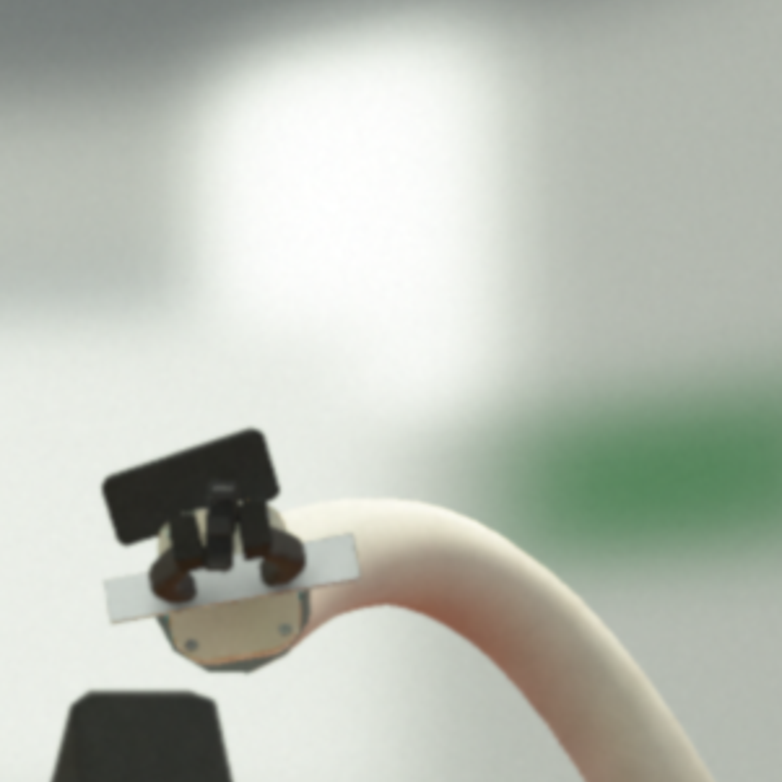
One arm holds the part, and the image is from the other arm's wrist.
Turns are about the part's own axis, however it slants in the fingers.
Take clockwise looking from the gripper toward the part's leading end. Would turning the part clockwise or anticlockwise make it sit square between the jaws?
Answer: clockwise
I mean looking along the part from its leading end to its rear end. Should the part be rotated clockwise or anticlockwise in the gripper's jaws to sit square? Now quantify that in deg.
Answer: anticlockwise, 13.3 deg
